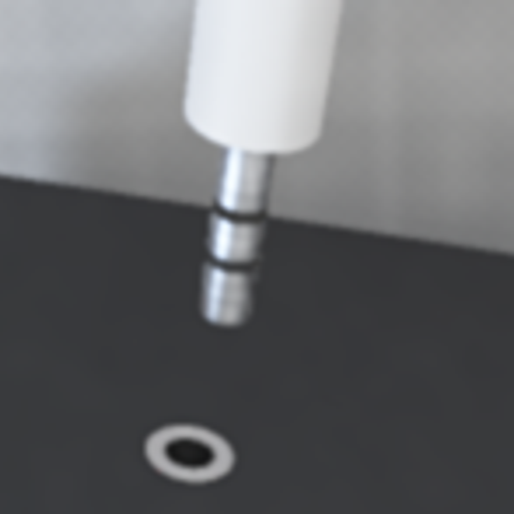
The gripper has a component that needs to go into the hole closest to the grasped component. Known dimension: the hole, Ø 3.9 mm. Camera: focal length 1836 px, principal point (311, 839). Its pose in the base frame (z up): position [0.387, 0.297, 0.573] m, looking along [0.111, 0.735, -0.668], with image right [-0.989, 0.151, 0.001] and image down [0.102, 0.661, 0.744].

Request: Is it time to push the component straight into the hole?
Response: No. Shift the component 1.0 mm to the left. Then push it straight in.
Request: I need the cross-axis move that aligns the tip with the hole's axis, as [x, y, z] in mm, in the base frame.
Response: [1.0, -0.3, 0.3]
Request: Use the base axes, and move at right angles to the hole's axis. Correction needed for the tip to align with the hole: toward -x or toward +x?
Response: +x
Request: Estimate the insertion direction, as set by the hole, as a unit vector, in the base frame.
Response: [0.31, 0.95, 0.00]
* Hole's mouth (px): (189, 453)
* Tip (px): (224, 317)
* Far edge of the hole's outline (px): (192, 437)
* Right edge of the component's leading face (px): (242, 320)
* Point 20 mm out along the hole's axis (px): (226, 201)
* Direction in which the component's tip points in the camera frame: [-0.16, 0.68, 0.71]
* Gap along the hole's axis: 11.4 mm
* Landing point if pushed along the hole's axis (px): (203, 453)
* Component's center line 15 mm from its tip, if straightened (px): (256, 107)
